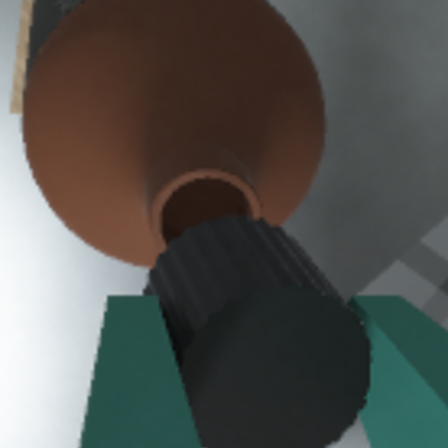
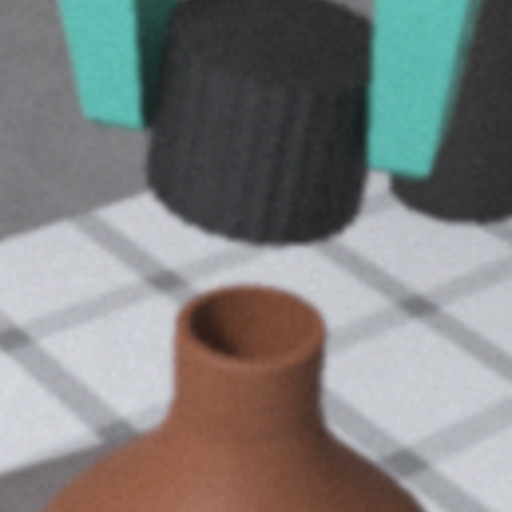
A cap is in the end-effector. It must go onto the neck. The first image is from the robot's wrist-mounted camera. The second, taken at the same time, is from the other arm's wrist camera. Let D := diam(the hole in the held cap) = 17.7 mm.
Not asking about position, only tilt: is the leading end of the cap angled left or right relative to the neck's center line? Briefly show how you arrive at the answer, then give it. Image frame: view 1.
Leading end at [228, 297]
10 mm back along its center line: [254, 341]
If it were straight, that would be at [243, 341]
The difference has a component of 10.1 px right
At about 8.57 px/mm, that's 10.1 / 8.57 = 1.2 mm
Its rear end leans asin(1.2 / 10) = 7° that way, so its leading end points left
Answer: left
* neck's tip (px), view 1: [206, 221]
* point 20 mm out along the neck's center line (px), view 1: [231, 292]
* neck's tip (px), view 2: [250, 323]
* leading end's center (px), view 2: [253, 186]
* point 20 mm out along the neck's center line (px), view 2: [258, 161]
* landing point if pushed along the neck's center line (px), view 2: [247, 332]
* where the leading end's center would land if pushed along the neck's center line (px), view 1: [207, 233]
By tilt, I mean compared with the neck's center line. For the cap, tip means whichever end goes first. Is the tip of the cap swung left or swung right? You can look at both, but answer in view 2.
It's swung left.
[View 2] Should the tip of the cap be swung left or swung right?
It should be swung right.
